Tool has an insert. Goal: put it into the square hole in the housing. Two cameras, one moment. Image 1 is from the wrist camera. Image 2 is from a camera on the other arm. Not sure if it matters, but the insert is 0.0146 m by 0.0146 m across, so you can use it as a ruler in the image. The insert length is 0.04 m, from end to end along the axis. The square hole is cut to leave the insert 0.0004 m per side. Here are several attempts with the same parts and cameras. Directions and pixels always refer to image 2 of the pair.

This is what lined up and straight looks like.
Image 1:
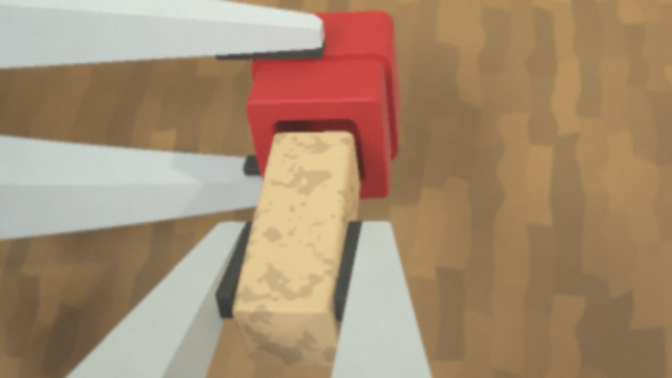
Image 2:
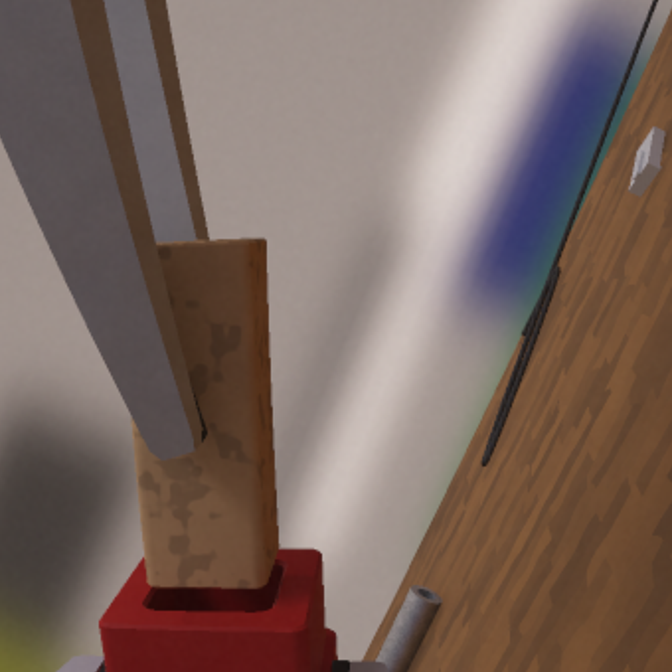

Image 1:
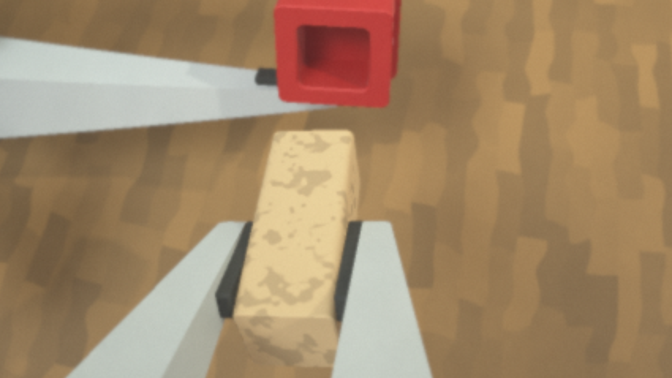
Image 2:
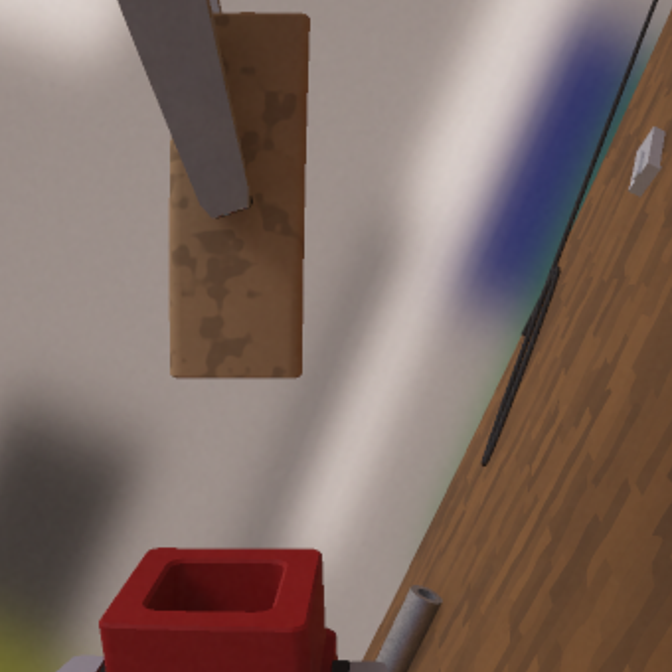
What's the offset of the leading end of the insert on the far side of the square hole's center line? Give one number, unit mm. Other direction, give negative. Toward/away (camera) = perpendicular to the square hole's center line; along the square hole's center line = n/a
-1.0

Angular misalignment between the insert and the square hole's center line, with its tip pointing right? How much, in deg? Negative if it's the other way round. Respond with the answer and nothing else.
-2

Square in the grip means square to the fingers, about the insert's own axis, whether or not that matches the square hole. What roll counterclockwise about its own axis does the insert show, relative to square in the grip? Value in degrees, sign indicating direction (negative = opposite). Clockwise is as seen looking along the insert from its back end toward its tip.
0
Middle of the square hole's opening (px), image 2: [217, 583]
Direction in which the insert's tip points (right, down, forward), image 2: [-0.03, 0.97, 0.24]

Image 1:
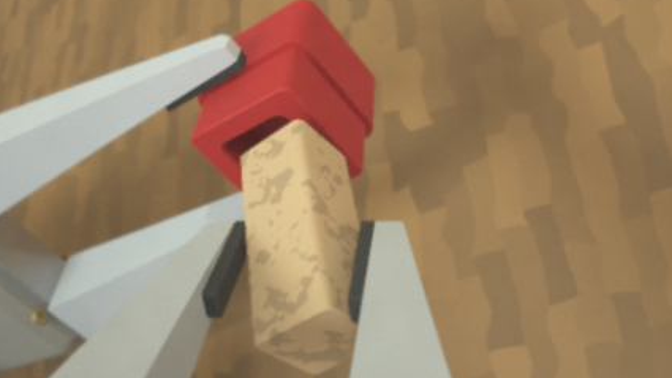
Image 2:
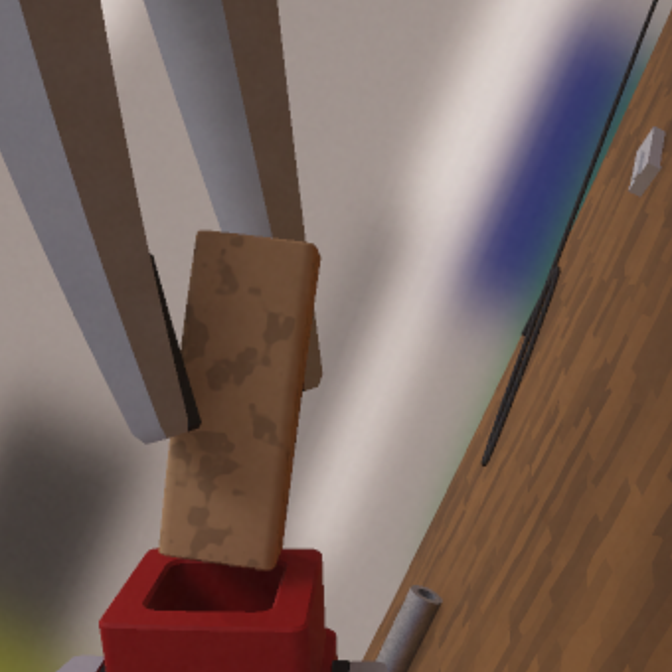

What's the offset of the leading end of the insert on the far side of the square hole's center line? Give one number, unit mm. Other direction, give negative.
4.5

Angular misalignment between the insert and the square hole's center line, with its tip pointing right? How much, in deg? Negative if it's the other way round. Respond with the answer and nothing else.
-10

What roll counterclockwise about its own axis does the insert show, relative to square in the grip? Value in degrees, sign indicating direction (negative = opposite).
30
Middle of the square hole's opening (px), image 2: [217, 583]
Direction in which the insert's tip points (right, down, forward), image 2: [-0.14, 0.99, 0.09]
